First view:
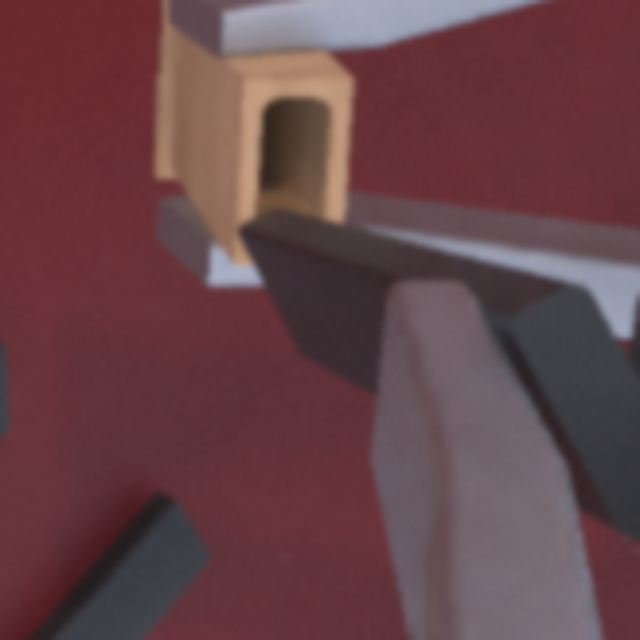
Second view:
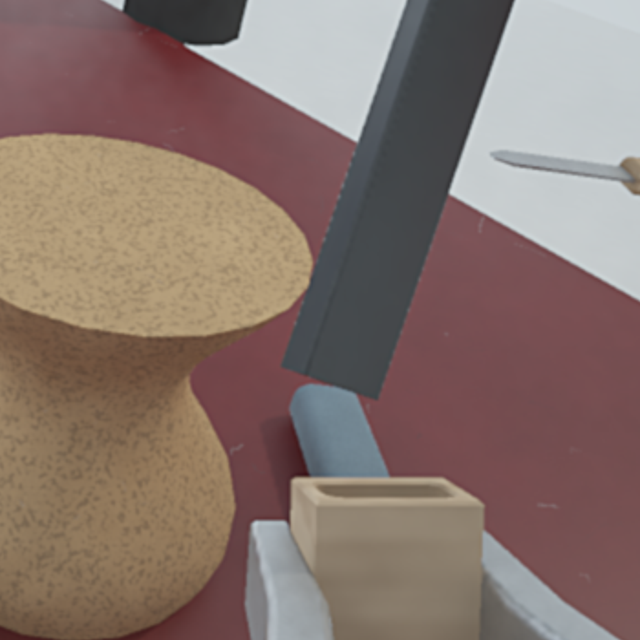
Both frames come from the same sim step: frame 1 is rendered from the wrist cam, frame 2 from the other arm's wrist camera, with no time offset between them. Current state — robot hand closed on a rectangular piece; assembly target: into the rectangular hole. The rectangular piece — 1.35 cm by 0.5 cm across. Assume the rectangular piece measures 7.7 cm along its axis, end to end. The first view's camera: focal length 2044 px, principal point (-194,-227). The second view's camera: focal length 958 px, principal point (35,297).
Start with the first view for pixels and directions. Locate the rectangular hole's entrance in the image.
(294,173)
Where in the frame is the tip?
(292,281)
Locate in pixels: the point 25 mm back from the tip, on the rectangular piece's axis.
(362,310)
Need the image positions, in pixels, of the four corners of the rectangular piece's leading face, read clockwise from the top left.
(233,227), (281,203), (352,336), (304,361)
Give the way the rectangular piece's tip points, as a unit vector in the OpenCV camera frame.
[0.01, 0.15, 0.99]
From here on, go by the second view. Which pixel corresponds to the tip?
(329,384)
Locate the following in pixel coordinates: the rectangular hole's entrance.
(383,488)
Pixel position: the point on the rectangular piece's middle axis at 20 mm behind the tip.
(382,230)
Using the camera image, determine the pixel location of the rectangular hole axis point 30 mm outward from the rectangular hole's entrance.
(390,240)
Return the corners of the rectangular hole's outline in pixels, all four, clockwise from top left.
(311,481), (435,481), (460,497), (328,497)
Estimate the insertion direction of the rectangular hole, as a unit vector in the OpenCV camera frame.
[0.00, 1.00, 0.08]
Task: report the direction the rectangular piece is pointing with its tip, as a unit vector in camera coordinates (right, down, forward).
[-0.33, 0.95, 0.00]
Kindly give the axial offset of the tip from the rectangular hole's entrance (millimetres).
12.2 mm
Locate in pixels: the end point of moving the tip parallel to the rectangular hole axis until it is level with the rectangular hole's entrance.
(327,481)
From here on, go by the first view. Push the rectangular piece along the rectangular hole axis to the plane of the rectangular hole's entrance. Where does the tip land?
(256,229)
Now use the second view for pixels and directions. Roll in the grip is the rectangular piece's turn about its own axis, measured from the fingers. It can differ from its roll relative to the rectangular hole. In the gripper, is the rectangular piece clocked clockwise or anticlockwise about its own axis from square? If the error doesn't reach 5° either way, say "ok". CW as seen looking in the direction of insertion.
anticlockwise
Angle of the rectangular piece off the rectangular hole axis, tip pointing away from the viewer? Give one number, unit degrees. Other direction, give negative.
-10
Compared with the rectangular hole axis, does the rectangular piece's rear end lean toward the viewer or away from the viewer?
away
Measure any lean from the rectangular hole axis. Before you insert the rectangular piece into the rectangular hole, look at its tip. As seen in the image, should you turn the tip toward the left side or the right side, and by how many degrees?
The right side, 17 degrees
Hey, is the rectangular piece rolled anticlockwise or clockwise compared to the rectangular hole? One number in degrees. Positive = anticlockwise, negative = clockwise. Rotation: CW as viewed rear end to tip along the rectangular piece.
27
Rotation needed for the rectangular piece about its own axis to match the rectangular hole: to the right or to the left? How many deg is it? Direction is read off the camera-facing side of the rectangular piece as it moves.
left, 27°
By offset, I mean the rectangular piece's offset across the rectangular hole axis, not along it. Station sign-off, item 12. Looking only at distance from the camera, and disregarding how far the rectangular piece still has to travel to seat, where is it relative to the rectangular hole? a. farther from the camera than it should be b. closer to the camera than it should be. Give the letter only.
a
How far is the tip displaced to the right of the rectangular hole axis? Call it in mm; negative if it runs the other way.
-6.6
